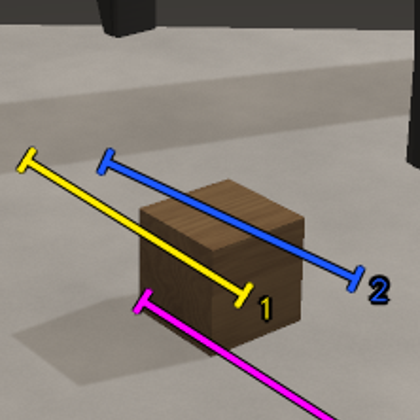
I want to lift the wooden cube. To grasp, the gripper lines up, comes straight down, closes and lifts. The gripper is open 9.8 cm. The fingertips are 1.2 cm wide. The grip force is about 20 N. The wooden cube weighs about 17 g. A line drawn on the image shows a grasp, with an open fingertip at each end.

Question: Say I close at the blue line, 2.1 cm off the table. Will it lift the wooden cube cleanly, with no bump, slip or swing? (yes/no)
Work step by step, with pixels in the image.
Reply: Open fingertips: [105, 161] and [355, 279]
Way in: clear.
The fingers overlap it by 1.0 cm from their tips.
Width at the pads: 3.0 cm
Once gripped, the pads press on it about 5° from head-on.
Weight: about 17 g
Center of mass: [220, 265], 1.3 cm horizontally from the middle of where it's gripped
The pads can hold that.
Answer: yes
